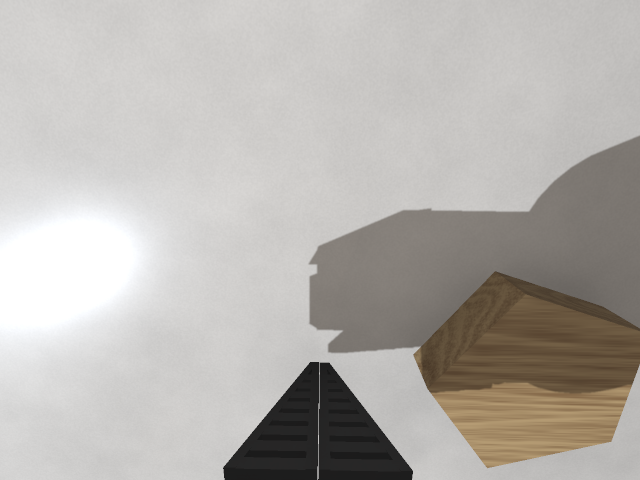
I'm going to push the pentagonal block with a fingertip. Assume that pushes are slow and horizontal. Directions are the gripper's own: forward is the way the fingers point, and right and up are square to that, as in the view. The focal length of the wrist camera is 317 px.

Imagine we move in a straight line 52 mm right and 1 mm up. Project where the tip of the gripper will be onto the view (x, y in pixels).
(458, 366)

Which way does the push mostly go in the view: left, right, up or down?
right

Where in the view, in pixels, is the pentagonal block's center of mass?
(523, 371)

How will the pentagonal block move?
It slides along with almost no turn.
